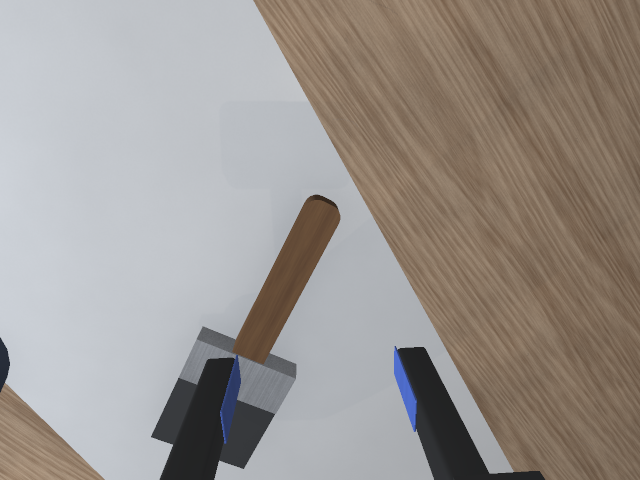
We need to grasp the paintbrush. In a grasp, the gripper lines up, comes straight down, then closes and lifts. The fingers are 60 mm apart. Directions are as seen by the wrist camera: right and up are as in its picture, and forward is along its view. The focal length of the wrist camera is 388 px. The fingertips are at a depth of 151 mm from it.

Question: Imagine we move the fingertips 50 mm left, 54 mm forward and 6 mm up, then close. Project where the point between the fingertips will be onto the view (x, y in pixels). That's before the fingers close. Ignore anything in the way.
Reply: [223, 320]

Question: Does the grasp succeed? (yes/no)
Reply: no
